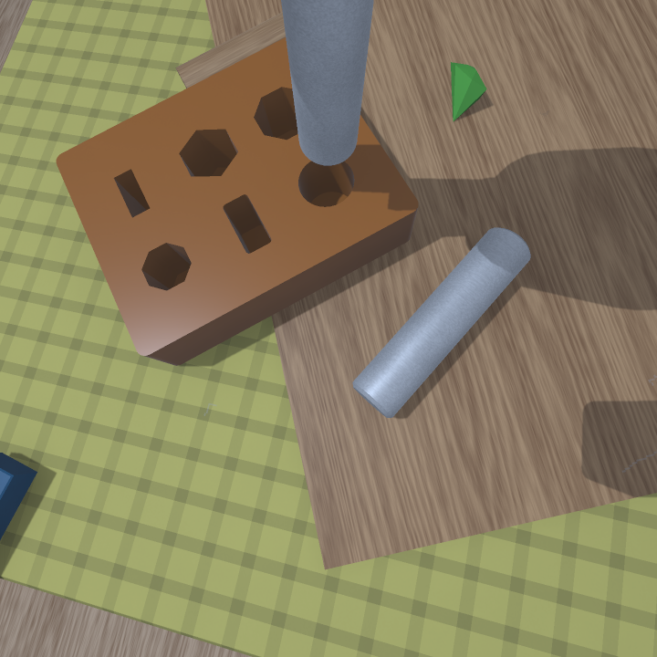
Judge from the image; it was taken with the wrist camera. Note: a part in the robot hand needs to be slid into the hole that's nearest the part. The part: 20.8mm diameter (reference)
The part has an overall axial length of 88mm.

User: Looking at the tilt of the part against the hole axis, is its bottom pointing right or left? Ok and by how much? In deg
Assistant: 4° left

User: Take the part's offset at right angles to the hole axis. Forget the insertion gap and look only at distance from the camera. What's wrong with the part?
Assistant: Too far from the camera.

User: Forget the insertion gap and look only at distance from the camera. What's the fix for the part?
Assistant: Move it toward the camera.

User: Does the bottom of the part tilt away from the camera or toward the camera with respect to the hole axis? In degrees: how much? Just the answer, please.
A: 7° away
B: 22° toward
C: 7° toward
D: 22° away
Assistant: A

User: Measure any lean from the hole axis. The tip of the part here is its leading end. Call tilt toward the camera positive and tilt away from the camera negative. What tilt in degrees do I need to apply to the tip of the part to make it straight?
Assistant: +7°
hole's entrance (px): (326, 181)
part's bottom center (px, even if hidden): (328, 140)
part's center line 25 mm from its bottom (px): (327, 93)
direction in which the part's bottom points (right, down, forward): [0.00, 0.11, 0.99]
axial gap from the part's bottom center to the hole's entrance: 19.0 mm
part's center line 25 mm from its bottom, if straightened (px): (321, 85)
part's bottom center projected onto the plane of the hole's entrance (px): (331, 171)
